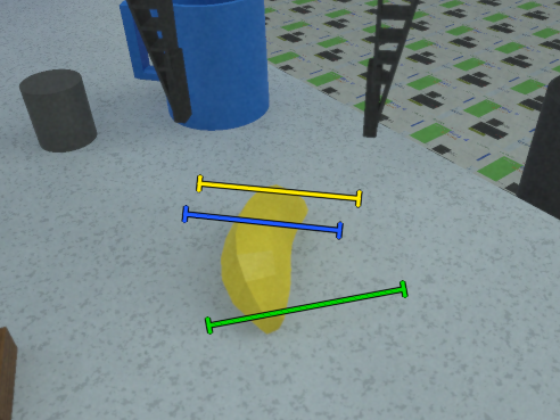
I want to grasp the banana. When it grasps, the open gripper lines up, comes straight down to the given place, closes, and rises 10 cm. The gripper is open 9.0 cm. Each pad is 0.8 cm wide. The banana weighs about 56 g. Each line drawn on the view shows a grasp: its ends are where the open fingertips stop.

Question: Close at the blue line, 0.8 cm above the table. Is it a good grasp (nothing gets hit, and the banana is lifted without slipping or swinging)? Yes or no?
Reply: Yes
